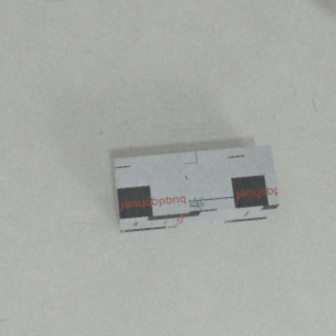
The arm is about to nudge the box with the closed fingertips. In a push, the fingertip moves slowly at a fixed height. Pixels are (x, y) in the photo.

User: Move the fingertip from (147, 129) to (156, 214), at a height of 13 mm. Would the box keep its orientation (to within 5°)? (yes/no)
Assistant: no
